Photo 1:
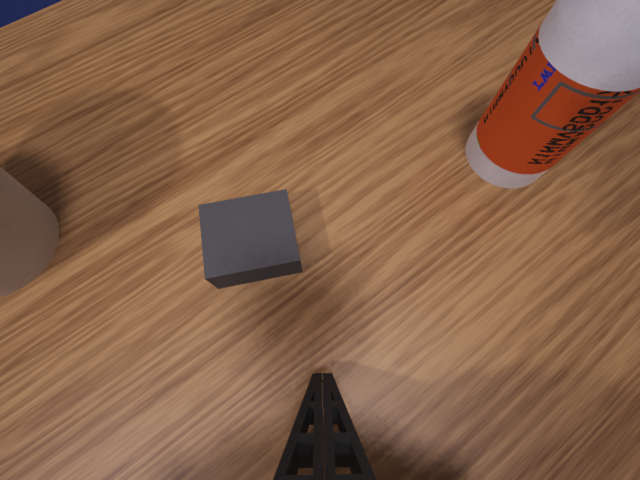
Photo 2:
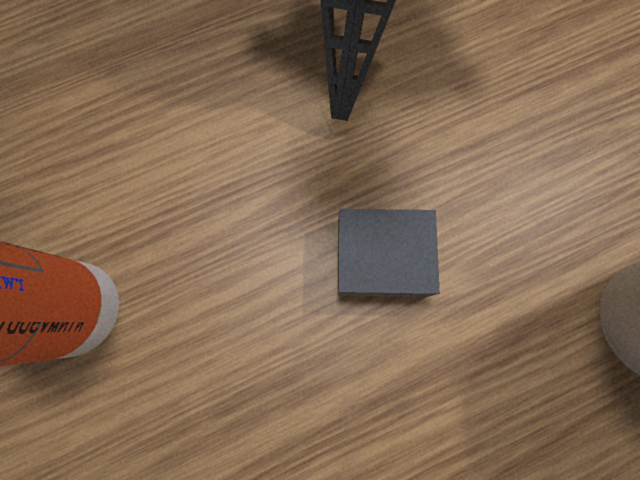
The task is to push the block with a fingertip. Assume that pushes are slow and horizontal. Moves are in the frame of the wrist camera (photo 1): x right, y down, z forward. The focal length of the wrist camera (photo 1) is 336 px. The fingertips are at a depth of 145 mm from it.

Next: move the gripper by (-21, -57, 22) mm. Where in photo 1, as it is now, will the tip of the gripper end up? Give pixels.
(278, 243)

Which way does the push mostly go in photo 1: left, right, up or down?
up

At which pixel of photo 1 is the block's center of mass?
(252, 239)

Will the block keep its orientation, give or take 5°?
No.

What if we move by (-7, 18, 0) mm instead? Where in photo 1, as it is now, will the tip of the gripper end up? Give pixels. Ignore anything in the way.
(307, 419)
